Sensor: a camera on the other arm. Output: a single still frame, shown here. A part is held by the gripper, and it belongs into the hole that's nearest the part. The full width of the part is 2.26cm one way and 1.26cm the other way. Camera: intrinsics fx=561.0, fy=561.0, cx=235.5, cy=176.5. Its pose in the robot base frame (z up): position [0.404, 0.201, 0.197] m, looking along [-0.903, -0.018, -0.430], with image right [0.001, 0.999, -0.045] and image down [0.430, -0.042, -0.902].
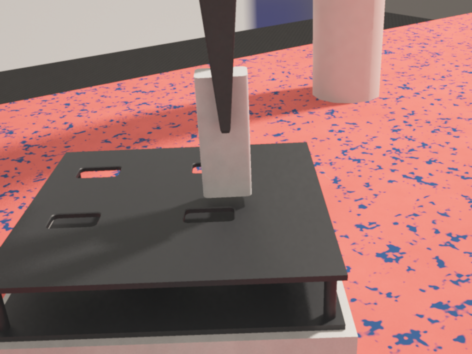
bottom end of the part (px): (227, 190)
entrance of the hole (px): (209, 214)
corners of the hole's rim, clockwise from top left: (185, 208), (234, 206), (234, 220), (182, 222)
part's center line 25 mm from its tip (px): (224, 142)
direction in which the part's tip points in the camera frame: [0.04, 0.87, 0.49]
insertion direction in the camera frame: [0.05, 0.90, 0.43]
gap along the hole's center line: 0.0057 m
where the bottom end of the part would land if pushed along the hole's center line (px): (228, 200)
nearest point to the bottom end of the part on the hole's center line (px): (208, 203)
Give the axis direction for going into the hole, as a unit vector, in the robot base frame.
[0.00, 0.00, -1.00]
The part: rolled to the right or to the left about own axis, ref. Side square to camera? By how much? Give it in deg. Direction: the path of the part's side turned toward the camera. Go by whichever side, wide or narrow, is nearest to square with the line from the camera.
left, 1 degree
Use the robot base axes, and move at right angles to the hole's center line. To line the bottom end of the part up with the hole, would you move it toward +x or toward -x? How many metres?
+x, 0.0127 m
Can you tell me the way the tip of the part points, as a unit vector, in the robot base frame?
[-0.06, 0.00, -1.00]
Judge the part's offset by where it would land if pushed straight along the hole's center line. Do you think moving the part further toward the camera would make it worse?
No
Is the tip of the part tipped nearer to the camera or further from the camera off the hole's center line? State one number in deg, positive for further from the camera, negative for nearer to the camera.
4
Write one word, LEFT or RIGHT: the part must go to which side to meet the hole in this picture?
LEFT
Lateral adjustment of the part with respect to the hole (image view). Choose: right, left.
Left
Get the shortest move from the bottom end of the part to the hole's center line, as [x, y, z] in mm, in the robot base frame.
[12.7, -8.6, 0.0]
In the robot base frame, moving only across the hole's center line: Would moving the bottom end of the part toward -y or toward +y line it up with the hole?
-y
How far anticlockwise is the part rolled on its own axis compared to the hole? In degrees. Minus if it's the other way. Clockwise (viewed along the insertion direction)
1
